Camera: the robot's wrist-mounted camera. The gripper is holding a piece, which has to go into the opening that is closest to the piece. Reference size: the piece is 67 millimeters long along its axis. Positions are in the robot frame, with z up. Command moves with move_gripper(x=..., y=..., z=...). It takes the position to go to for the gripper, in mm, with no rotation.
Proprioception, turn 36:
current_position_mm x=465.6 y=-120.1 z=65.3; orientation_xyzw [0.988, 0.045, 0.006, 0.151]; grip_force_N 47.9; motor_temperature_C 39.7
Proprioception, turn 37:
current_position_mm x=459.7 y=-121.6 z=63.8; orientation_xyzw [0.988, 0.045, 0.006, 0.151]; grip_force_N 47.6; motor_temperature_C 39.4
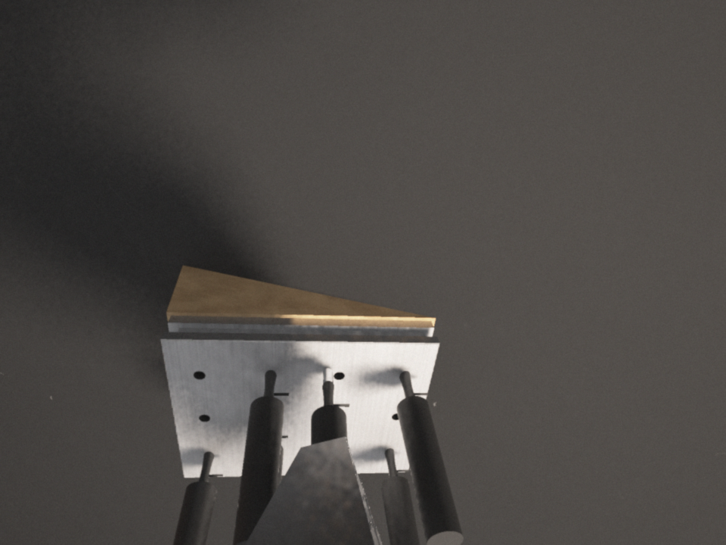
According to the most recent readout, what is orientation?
[0.988, 0.045, 0.006, 0.151]

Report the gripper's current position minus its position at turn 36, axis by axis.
x=-5.9 y=-1.5 z=-1.5
